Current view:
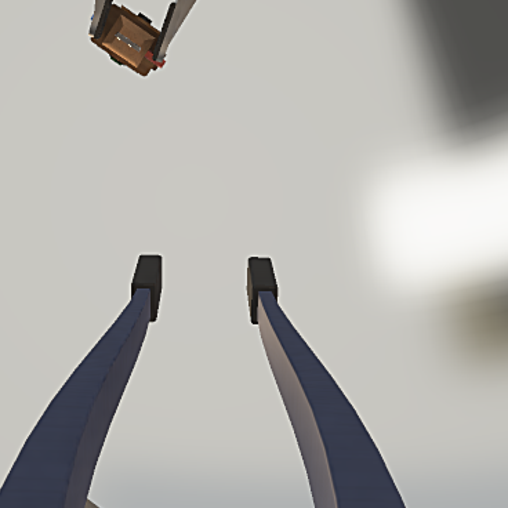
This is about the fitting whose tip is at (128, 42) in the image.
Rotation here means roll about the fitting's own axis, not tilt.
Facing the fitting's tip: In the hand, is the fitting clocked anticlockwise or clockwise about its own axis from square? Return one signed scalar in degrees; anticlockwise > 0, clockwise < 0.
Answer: -14
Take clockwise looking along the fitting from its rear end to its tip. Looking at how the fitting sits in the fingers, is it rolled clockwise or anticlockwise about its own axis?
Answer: anticlockwise
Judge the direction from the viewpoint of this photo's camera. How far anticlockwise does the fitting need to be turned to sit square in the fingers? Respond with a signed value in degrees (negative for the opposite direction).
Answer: 14
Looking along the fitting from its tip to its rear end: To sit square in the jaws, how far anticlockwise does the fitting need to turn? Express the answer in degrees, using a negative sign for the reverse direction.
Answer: 14
